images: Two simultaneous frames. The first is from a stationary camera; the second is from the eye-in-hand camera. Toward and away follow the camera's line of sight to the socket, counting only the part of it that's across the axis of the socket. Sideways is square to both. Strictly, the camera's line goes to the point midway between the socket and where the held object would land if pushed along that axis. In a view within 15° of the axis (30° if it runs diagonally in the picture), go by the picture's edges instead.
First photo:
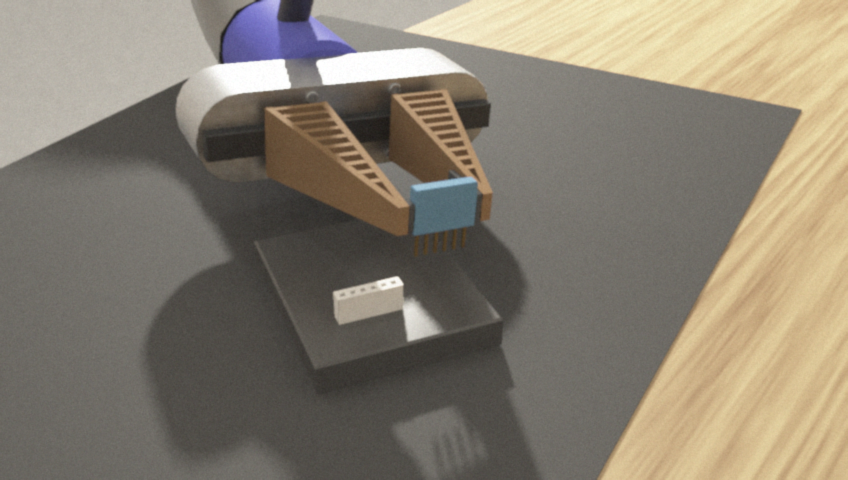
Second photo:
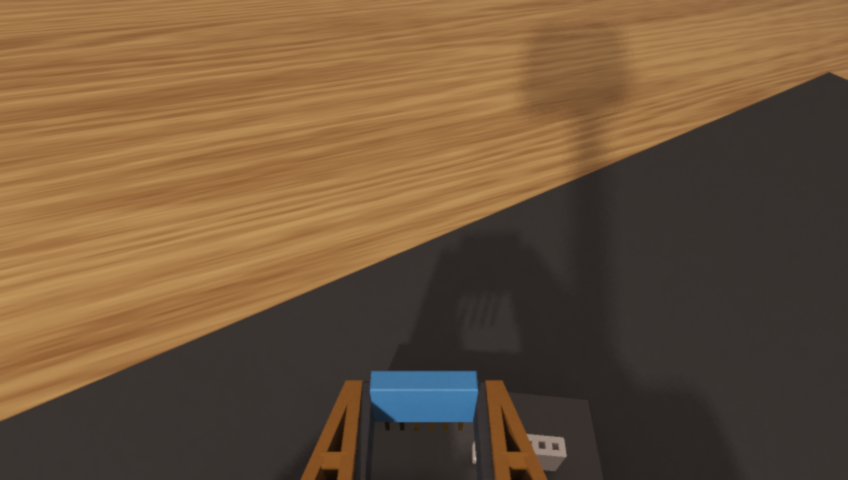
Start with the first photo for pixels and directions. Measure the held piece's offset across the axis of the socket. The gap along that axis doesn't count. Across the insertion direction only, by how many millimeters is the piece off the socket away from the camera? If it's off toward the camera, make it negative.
+10.7 mm

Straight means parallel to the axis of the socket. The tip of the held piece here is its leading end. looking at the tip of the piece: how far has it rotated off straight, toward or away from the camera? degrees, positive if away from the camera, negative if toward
-4°

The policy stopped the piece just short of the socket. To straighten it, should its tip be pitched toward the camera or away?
Its tip should be pitched away from the camera.

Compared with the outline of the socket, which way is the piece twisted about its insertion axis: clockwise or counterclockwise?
It's twisted counterclockwise.

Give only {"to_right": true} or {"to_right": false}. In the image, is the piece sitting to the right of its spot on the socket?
{"to_right": true}

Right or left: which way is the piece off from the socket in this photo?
It's off to the right.

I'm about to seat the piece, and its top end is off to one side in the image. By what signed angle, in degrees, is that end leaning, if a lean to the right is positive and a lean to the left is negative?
4°
